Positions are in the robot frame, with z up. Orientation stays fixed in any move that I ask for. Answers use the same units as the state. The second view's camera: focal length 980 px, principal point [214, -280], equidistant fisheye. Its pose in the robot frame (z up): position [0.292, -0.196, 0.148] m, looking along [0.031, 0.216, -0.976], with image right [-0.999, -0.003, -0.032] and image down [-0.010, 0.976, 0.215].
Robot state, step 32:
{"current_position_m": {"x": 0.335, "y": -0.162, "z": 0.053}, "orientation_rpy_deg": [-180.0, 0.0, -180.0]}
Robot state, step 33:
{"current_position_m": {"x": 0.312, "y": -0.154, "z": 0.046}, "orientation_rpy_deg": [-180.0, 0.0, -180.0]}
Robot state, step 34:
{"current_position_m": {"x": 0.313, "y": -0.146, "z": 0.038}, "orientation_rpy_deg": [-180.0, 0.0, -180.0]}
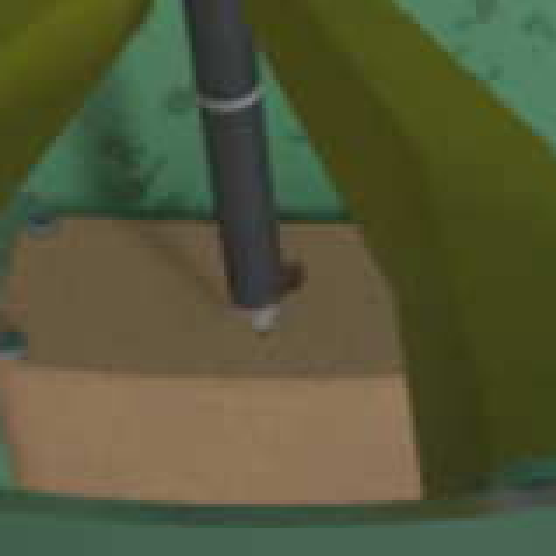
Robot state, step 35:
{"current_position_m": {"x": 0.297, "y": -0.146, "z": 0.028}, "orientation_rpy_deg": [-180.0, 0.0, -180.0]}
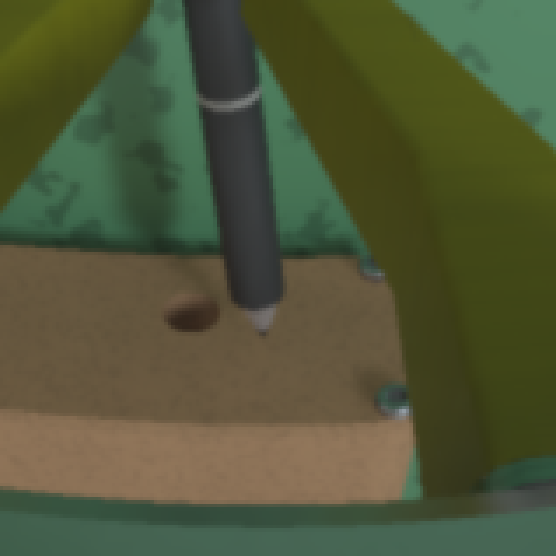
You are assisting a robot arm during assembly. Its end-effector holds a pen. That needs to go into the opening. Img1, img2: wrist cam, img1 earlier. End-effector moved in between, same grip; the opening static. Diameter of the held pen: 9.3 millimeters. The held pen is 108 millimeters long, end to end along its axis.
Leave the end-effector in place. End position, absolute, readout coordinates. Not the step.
{"x": 0.297, "y": -0.146, "z": 0.028}

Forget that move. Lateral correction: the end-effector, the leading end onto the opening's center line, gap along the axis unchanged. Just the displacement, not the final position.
{"x": 0.013, "y": 0.000, "z": -0.008}
